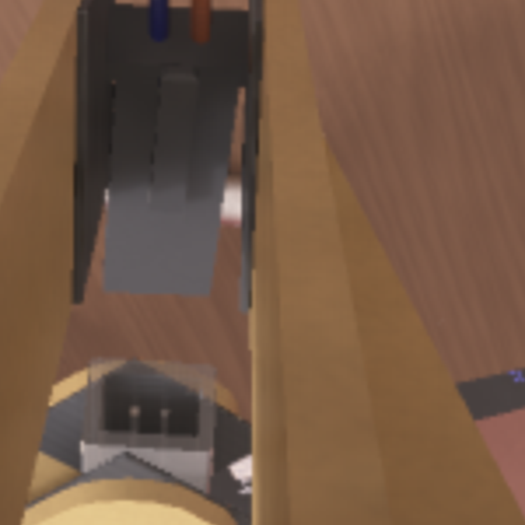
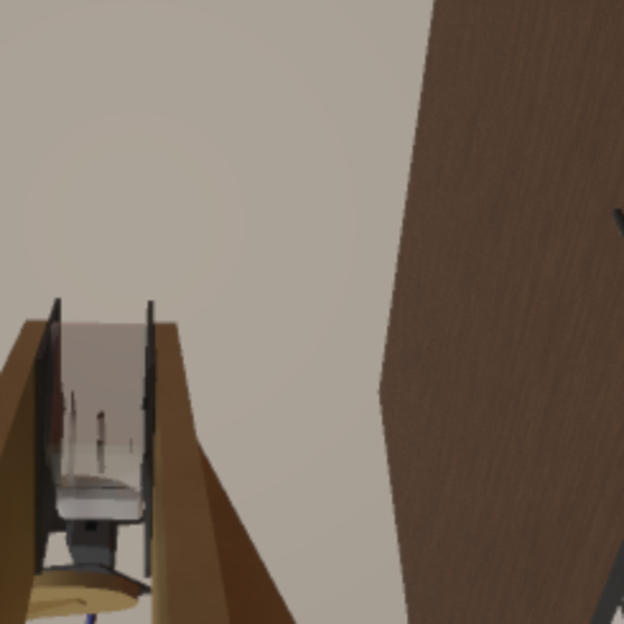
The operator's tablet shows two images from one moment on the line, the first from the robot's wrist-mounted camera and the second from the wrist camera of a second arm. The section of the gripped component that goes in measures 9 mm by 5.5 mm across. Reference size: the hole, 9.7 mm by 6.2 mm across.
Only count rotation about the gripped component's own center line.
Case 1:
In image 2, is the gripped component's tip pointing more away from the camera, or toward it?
Toward
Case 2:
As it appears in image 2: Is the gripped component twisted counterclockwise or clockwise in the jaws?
Clockwise
